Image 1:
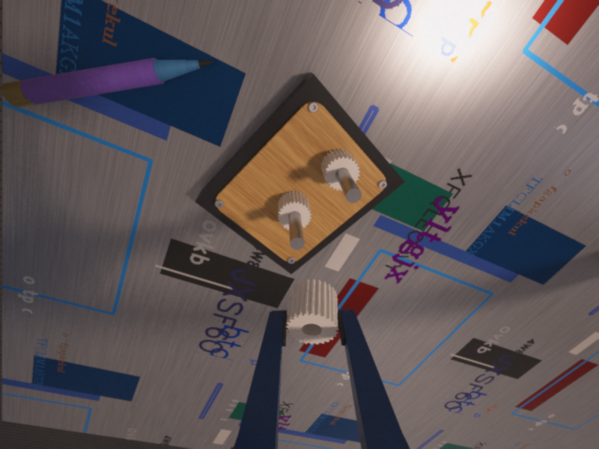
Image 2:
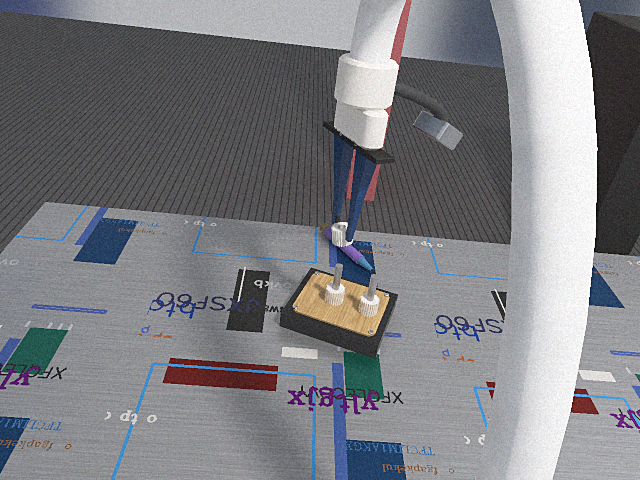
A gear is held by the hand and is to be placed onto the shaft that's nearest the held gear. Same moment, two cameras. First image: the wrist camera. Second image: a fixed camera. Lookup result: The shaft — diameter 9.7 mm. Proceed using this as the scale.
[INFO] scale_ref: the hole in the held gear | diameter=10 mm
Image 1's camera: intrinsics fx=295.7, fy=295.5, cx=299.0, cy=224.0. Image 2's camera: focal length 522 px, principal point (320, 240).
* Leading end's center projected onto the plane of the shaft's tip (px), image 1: (306, 249)
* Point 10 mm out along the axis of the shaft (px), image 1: (298, 252)
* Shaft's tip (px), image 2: (339, 265)
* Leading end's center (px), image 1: (313, 295)
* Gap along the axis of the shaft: 4.30 cm
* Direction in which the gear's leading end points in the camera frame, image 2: [0.06, 0.86, 0.50]

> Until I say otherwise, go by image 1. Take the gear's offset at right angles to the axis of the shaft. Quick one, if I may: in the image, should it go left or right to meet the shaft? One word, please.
left
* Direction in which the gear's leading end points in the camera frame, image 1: [0.07, -0.60, 0.80]

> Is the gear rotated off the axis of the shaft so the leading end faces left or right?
Right
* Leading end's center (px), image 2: (342, 241)

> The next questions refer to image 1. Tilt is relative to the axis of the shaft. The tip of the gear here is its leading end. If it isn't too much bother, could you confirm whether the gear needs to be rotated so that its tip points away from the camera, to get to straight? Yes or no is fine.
Yes

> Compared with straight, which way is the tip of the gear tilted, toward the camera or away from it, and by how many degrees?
Toward the camera, 6°

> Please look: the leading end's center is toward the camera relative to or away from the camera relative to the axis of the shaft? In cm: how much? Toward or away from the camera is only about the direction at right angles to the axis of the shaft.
Away, 0.57 cm

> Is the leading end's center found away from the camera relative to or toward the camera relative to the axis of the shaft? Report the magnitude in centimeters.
Away, 0.57 cm
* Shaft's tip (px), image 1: (297, 243)
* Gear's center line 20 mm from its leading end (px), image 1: (311, 327)
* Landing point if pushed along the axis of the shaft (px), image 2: (338, 269)

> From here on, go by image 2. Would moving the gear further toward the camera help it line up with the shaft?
No

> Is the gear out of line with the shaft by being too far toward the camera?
Yes
